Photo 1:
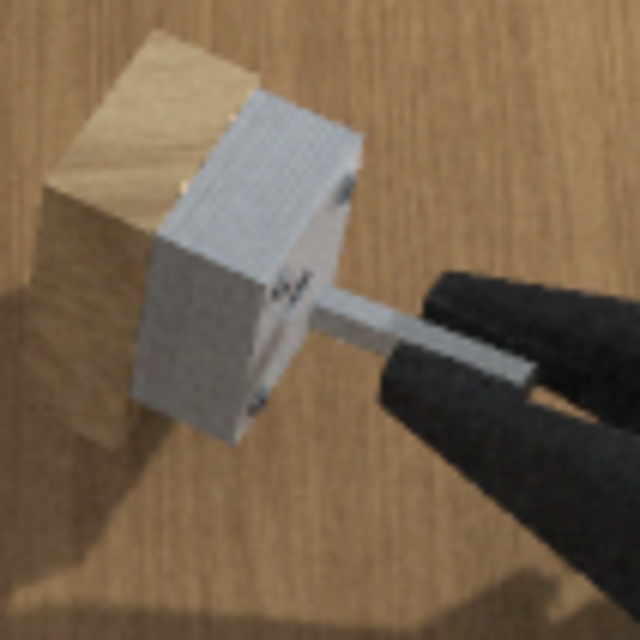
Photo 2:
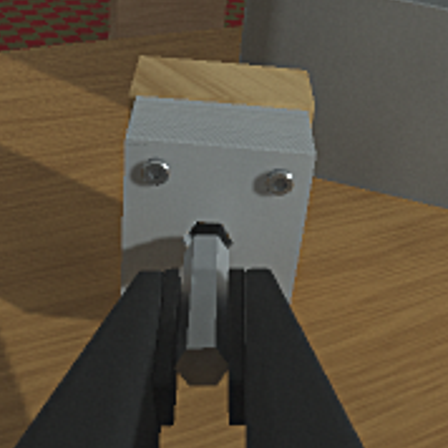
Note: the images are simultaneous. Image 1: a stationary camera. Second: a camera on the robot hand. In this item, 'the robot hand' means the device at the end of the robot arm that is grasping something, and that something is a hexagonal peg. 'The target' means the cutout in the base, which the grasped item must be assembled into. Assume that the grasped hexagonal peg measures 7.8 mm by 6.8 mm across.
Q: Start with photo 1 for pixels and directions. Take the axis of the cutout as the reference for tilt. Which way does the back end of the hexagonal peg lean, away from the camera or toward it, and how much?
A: Toward the camera, 5 degrees.

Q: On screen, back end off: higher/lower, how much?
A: Higher, 4°

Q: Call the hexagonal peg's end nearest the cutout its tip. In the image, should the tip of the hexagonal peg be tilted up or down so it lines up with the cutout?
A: up
